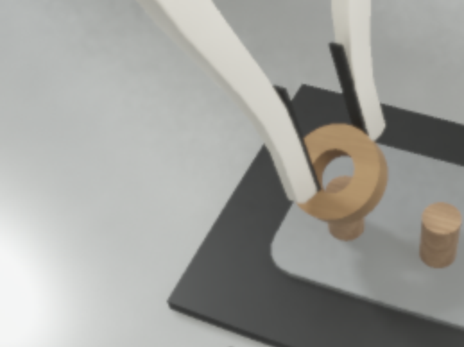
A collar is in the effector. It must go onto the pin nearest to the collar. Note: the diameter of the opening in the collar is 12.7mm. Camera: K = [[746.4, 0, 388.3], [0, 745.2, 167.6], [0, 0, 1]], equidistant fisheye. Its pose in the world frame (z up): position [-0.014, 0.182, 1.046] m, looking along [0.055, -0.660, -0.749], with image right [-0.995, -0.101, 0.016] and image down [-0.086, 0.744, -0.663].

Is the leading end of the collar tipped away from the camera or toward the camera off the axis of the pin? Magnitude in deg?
away, 25°
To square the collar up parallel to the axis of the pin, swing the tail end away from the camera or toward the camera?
away
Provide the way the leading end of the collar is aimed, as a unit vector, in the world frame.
[-0.27, -0.45, -0.85]
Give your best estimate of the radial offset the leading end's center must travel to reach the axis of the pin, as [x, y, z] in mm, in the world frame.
[-0.1, -1.7, 0.0]
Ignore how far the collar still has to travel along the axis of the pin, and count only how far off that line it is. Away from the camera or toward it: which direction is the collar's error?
Toward the camera.
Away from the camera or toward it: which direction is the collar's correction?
Away from the camera.
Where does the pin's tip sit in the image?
(344, 190)
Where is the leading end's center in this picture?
(342, 177)
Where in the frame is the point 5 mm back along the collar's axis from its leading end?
(336, 173)
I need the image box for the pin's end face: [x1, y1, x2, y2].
[325, 175, 364, 205]
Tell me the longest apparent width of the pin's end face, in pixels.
39 px
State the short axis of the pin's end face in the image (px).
30 px
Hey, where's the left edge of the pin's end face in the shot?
(325, 191)
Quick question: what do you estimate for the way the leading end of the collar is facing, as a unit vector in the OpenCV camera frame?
[0.30, 0.25, 0.92]
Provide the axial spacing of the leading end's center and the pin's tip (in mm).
7 mm
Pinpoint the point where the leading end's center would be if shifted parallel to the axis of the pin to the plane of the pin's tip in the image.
(343, 194)
